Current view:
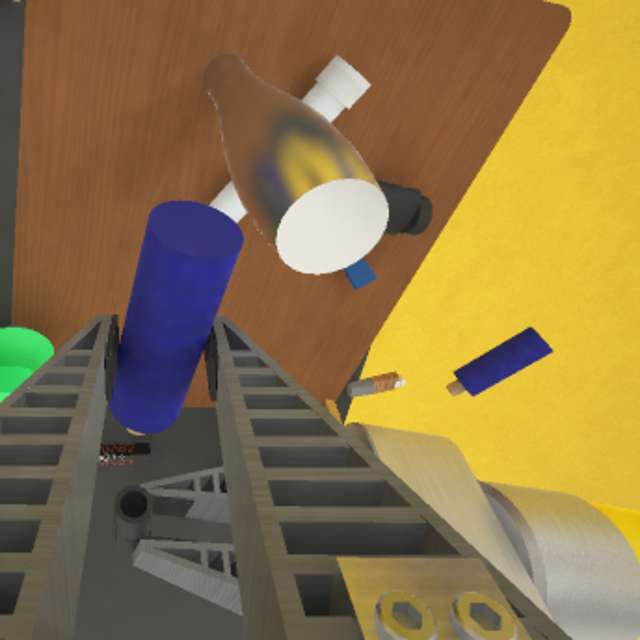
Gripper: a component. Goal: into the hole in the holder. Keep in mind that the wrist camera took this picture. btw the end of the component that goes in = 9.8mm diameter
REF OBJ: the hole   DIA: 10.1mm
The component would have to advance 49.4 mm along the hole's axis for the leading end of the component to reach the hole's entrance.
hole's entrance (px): x=133, y=503
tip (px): x=137, y=423
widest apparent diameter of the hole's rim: 28 px
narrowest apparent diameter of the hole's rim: 27 px
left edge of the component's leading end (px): x=124, y=421
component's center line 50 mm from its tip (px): x=172, y=305
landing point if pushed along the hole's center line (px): x=133, y=504
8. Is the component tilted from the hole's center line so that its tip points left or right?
left
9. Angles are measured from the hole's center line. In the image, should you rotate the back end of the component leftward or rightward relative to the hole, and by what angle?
Leftward, 9°
